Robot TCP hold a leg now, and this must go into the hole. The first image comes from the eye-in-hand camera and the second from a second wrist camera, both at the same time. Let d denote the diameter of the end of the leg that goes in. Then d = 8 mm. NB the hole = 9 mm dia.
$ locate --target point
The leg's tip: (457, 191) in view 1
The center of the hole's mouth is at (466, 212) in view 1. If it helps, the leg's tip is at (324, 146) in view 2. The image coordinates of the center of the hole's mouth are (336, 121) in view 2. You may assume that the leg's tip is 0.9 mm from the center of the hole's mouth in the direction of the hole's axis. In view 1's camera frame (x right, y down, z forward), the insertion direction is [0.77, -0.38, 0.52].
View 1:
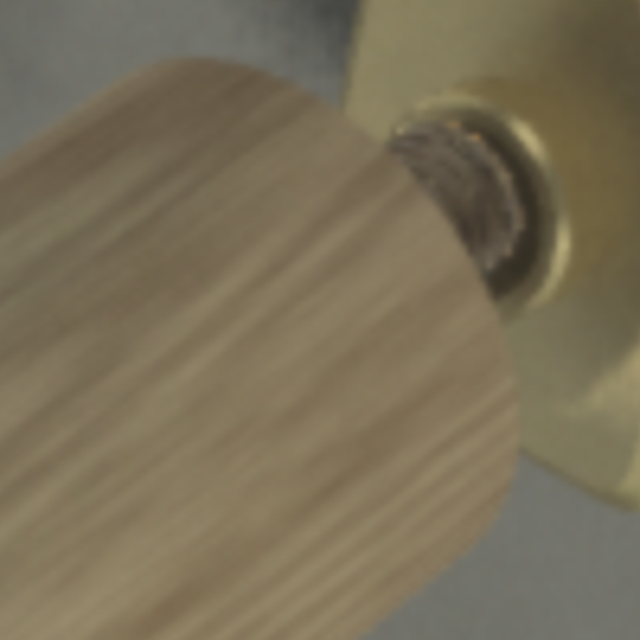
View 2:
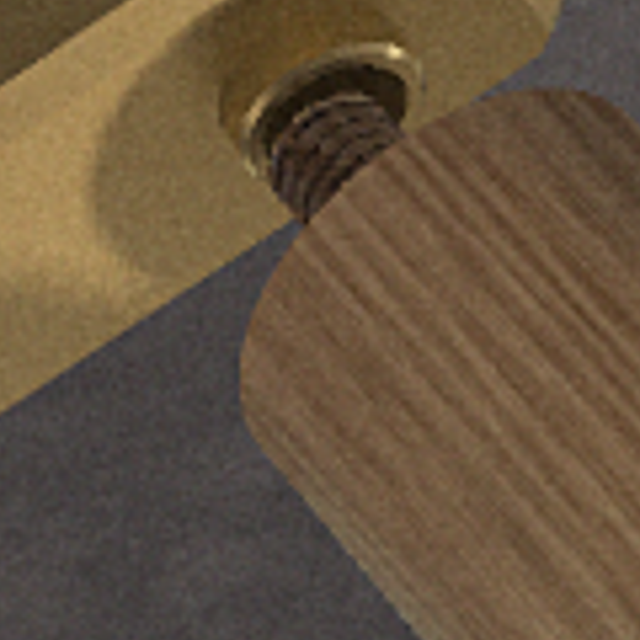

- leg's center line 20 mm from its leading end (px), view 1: (179, 398)
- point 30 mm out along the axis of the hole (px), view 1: (26, 414)
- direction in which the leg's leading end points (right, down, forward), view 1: [0.73, -0.54, 0.42]
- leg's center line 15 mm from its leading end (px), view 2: (474, 314)
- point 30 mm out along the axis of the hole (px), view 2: (572, 540)
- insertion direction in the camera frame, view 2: [-0.48, -0.81, 0.33]
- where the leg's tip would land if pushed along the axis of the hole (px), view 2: (317, 135)
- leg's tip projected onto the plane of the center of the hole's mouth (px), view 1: (469, 186)
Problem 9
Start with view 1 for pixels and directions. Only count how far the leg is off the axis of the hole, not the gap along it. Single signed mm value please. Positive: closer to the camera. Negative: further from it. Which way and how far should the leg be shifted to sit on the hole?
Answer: -0.8
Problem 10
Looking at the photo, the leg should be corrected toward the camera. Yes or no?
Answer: No
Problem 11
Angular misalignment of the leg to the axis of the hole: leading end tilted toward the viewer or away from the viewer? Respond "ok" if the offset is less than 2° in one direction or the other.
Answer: toward
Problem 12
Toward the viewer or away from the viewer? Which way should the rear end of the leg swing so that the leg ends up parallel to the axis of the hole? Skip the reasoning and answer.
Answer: toward
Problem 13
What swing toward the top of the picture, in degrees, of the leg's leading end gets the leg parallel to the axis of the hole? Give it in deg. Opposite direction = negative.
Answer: -10
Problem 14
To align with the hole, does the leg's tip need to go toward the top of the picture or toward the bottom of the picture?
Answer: down
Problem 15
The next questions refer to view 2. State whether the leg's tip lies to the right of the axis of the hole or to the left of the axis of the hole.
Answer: left
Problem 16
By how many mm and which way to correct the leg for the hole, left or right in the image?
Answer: 1.3 mm right
